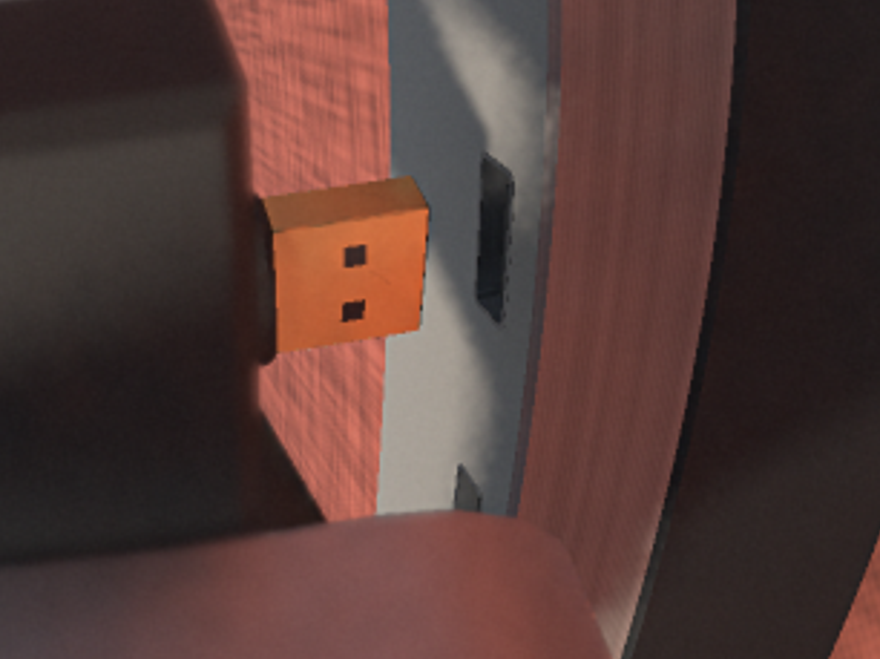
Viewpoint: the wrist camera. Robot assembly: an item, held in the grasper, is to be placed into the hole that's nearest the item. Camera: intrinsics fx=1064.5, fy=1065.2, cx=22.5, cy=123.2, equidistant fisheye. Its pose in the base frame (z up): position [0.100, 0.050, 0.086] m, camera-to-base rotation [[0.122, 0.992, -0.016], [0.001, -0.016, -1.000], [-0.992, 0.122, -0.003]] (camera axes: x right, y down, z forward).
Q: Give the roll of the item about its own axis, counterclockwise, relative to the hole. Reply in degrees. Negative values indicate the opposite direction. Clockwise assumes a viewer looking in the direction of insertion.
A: -12

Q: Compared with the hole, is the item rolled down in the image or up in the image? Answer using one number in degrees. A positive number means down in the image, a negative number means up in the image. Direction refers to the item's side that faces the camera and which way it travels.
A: +12

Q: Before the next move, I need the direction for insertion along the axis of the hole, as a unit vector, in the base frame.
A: [0.00, 0.00, -1.00]

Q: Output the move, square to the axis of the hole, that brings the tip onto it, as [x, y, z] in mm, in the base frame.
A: [0.0, -0.1, 0.0]

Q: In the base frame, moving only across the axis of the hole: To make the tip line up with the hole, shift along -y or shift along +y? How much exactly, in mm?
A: -y, 0.1 mm

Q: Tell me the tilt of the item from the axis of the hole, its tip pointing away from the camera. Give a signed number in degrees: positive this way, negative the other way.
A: -5

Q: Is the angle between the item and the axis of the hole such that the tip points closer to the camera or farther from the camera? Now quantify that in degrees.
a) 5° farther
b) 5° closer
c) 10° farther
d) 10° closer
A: b

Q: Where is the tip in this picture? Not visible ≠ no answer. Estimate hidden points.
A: [417, 254]

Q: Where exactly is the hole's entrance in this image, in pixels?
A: [493, 241]

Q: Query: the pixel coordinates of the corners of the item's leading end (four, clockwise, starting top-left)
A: [412, 173], [431, 206], [421, 332], [405, 296]

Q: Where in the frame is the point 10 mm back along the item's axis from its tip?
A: [291, 274]

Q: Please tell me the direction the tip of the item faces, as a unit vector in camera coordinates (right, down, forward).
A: [0.99, -0.13, -0.08]

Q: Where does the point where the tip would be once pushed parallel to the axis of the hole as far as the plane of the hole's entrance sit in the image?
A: [493, 241]

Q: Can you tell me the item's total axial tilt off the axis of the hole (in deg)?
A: 5°
